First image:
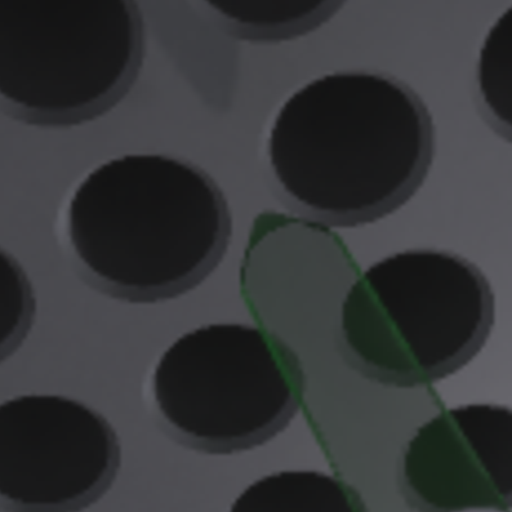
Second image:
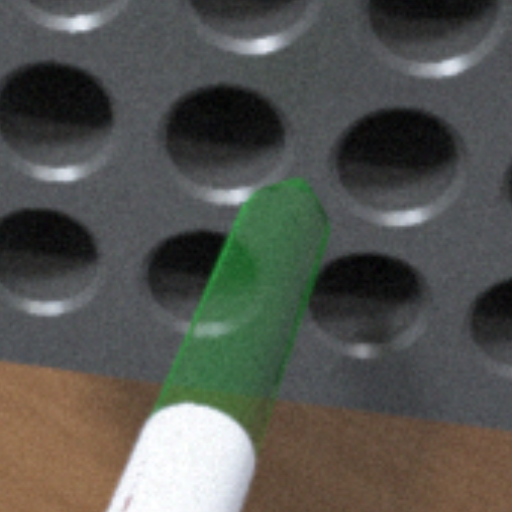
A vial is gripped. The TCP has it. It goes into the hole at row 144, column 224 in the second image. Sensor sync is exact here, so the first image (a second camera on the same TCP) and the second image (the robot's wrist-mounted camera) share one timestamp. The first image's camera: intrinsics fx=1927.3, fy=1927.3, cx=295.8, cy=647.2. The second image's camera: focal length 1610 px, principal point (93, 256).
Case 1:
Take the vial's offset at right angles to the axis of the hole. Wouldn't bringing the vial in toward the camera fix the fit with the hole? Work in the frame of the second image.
Yes
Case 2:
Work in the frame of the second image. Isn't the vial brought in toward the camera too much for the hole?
No
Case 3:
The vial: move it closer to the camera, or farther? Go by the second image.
Closer
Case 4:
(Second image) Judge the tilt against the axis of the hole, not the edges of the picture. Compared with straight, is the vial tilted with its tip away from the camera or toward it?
It's tilted with its tip away from the camera.
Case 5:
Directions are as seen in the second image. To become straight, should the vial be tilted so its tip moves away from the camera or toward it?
It should be tilted so its tip moves toward the camera.
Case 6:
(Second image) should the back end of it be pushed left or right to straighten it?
right
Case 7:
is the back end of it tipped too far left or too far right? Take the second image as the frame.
left
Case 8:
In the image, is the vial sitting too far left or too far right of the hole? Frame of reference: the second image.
Right
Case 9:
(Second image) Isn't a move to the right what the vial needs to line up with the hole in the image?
No
